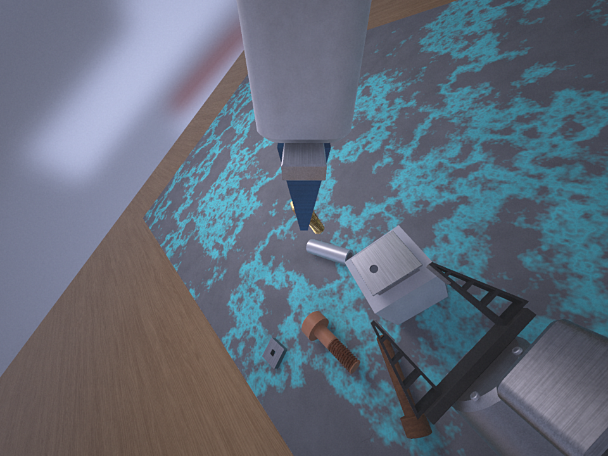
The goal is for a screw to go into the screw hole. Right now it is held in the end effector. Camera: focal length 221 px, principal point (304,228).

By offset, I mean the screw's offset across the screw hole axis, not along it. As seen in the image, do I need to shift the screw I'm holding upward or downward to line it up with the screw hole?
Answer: downward
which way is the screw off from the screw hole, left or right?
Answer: left
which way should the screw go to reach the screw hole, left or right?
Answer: right
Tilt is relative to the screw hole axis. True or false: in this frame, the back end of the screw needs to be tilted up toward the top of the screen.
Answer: False
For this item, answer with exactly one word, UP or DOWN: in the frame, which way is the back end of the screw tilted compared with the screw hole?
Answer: UP
